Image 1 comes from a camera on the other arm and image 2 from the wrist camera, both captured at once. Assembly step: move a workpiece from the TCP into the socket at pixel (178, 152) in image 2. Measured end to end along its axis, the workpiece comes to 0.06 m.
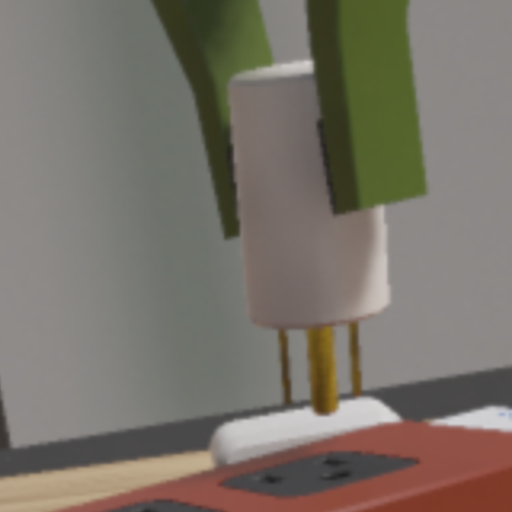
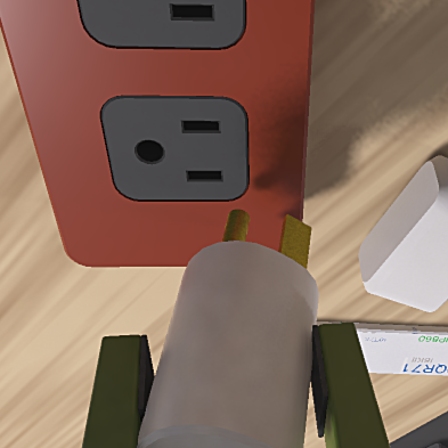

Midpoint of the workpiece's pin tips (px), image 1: (323, 404)
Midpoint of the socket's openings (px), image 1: (315, 472)
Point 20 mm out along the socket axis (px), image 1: (298, 358)
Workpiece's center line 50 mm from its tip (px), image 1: (304, 126)
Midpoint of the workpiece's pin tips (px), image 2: (262, 228)
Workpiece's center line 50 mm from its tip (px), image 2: (226, 423)
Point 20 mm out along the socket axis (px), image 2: (171, 216)
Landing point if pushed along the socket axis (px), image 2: (262, 203)
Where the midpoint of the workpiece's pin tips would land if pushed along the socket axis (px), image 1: (329, 446)
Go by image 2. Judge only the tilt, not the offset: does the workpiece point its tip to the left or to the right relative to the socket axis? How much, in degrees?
Right, 8°
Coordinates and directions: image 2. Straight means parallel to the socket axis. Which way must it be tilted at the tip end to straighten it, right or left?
left
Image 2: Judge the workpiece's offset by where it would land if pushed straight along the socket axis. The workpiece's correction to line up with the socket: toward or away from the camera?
Toward
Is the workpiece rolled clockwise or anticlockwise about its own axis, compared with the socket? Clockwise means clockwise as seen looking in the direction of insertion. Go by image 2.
Clockwise
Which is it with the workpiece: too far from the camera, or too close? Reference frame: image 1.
Too far from the camera, 22.3 mm.
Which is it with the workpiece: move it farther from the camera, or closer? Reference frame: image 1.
Move it closer to the camera, 22.3 mm.
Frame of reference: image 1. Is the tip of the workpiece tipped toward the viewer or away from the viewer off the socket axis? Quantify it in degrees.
Away, 7°
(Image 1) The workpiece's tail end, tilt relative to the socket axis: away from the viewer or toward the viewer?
Toward
